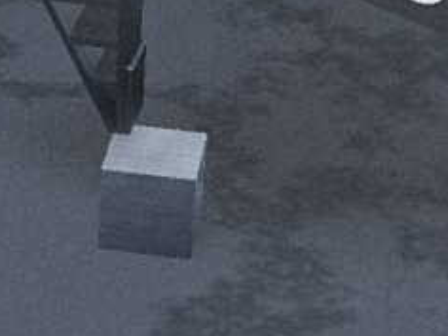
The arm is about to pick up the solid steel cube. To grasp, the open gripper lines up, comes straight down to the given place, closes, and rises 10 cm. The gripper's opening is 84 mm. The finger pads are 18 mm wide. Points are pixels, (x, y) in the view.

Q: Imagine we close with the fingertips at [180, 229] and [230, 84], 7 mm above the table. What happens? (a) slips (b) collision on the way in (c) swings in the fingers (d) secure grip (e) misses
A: b
